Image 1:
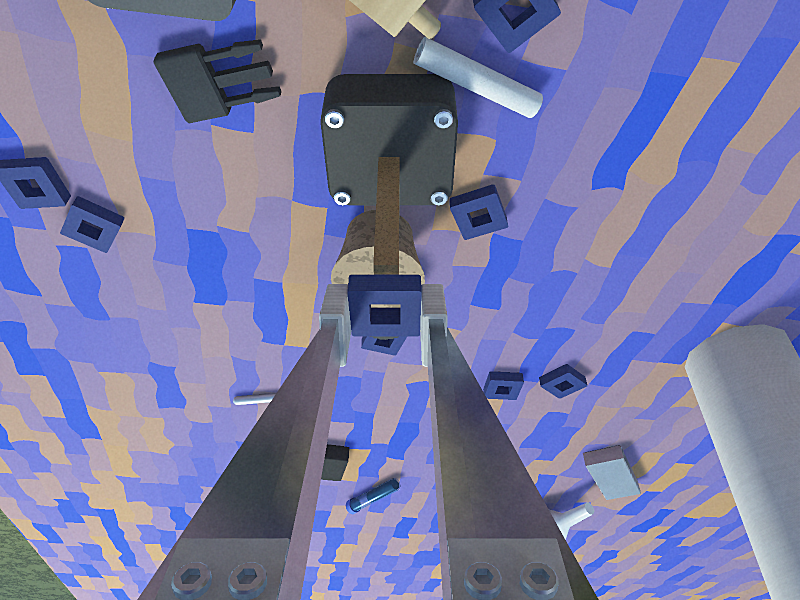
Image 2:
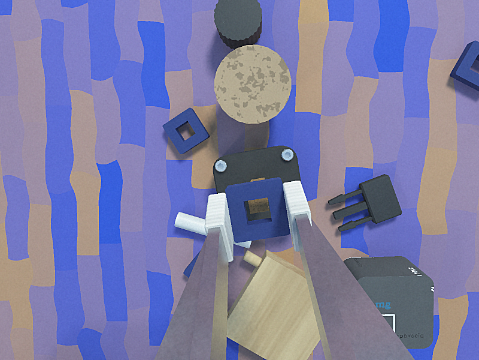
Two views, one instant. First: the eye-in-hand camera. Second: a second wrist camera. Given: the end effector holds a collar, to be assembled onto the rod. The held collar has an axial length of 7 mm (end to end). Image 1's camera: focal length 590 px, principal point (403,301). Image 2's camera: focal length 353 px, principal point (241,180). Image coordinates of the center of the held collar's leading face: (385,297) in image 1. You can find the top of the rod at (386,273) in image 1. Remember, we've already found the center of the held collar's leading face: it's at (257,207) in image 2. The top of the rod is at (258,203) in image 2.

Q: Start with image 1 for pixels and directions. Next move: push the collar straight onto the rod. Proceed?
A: Yes. It's lined up and straight, so guide it straight on.

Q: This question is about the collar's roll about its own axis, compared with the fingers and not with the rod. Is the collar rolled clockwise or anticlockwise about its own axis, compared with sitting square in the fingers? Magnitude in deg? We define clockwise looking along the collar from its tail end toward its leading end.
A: 0°

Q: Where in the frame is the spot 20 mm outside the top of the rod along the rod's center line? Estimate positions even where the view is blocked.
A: (385,322)

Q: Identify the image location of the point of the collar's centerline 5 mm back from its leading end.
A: (385,310)

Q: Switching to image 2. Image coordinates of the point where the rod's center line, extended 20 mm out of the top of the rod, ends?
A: (257,213)

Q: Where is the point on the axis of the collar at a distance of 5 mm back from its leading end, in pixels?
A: (257,210)

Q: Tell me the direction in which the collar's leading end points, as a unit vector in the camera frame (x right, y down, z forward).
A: [0.05, -0.12, 0.99]

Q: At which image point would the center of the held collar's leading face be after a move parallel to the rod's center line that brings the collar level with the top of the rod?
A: (258,203)

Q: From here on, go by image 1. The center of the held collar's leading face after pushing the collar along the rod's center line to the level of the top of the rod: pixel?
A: (386,273)
